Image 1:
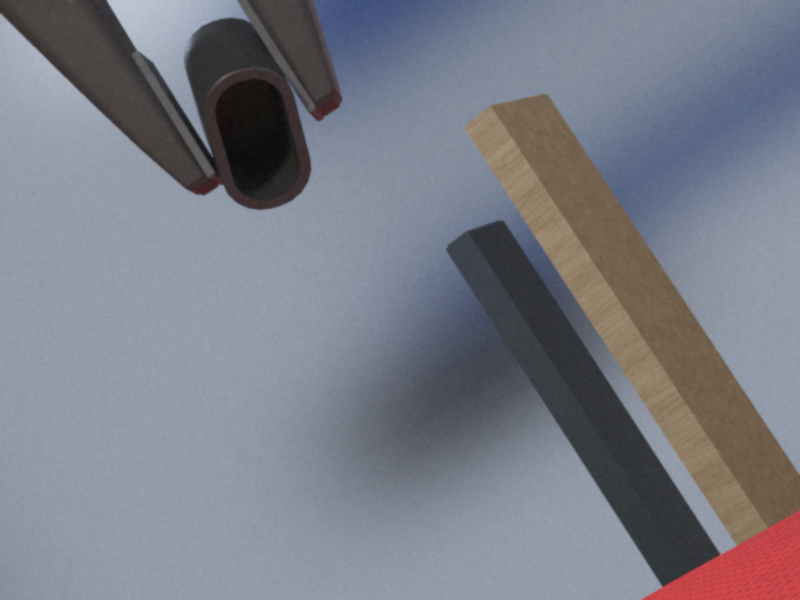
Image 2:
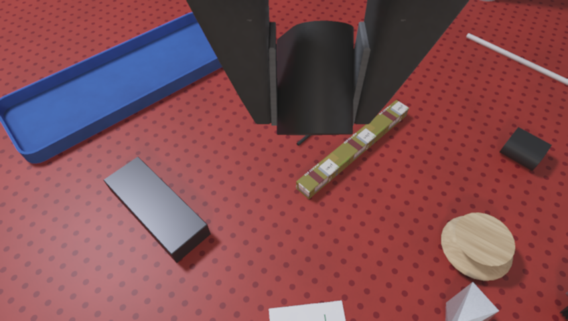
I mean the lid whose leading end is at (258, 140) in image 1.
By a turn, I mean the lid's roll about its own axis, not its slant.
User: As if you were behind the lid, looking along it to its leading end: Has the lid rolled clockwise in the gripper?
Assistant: no
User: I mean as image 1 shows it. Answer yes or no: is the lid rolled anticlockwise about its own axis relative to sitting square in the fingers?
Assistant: no
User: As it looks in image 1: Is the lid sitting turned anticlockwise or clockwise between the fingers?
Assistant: clockwise
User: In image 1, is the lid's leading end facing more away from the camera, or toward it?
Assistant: toward
